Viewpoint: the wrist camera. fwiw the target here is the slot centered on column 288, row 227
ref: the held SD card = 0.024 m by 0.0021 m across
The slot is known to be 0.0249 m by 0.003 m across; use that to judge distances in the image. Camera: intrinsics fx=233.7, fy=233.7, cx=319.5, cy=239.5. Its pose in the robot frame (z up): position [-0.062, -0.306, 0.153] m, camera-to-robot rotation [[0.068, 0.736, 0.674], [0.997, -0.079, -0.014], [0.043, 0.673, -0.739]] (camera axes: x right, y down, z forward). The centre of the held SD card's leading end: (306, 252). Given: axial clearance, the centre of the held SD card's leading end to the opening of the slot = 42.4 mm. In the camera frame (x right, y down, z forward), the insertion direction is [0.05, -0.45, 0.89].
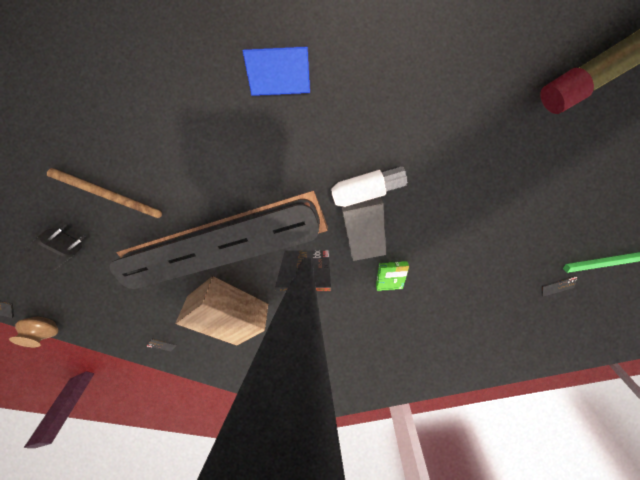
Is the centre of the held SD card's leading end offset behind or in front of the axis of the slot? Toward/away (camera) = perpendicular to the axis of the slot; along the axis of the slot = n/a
in front
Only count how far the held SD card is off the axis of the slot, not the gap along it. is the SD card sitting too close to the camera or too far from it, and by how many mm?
too close to the camera, 9 mm
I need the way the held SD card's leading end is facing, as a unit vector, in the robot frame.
[0.27, 0.02, -0.96]
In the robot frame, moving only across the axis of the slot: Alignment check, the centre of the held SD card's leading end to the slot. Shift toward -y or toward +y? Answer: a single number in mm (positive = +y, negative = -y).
-18
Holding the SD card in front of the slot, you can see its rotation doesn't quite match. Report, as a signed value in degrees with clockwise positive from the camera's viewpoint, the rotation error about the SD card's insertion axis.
+18.3 degrees
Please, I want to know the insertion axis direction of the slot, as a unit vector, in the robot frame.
[0.28, 0.07, -0.96]
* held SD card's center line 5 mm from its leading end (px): (306, 256)
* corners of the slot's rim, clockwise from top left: (272, 230), (304, 221), (305, 224), (273, 234)
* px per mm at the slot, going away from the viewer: 1.2
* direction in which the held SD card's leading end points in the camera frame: [0.00, -0.45, 0.89]
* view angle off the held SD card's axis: 30.1 deg
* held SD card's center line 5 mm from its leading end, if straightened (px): (305, 256)
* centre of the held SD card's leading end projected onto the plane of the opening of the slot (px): (312, 222)
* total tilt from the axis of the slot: 2.7 deg
